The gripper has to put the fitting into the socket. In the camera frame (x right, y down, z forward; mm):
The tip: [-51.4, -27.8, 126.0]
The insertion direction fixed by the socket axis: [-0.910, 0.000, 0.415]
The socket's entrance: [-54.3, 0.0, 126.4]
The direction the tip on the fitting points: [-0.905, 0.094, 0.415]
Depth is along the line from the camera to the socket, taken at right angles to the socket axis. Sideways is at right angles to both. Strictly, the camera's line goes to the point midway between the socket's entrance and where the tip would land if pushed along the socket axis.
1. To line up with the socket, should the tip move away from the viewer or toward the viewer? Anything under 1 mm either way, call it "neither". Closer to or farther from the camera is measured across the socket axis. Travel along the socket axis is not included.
toward
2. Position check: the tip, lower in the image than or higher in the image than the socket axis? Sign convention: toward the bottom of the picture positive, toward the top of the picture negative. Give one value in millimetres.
-27.4
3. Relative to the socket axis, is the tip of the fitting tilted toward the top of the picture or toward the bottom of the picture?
down
